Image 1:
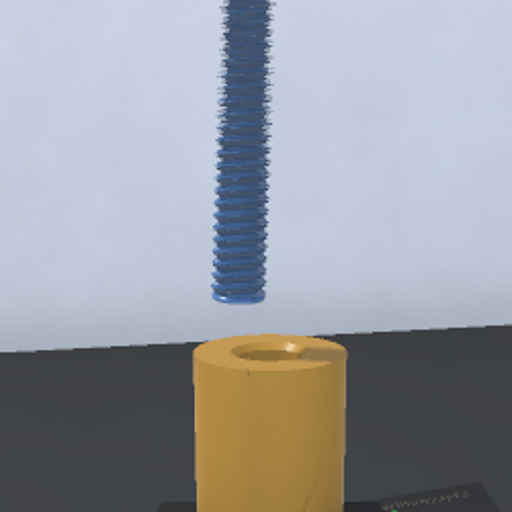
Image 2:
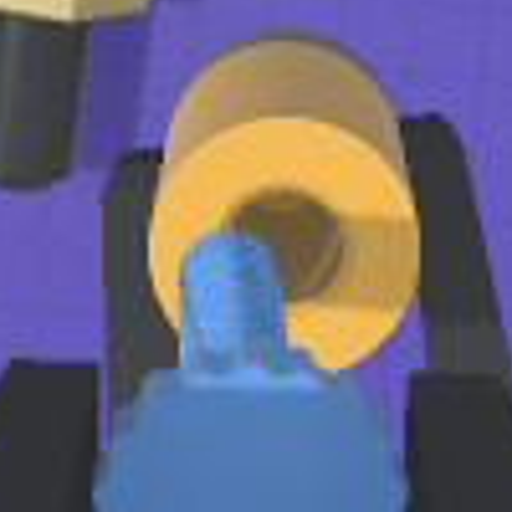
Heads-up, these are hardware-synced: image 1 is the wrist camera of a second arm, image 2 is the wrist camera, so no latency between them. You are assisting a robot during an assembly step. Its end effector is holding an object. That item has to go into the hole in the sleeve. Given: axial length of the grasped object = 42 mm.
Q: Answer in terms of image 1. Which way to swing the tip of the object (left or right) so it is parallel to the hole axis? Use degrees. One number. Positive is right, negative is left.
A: 2
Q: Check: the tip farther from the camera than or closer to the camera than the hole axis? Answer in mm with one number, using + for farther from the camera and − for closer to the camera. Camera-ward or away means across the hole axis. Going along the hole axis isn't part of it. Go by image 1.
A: 0
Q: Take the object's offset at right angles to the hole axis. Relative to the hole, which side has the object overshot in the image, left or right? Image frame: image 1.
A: Left
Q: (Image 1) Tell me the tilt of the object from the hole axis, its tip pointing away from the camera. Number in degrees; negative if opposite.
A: 1
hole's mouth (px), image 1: [270, 351]
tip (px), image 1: [238, 298]
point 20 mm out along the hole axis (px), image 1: [270, 161]
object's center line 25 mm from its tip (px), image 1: [246, 52]
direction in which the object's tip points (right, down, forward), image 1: [-0.04, 0.94, 0.33]
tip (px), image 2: [226, 274]
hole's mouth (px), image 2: [284, 250]
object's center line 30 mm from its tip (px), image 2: [243, 436]
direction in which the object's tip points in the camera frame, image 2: [-0.03, -0.22, 0.98]
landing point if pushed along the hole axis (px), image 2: [228, 251]
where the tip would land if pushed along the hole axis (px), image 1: [238, 350]
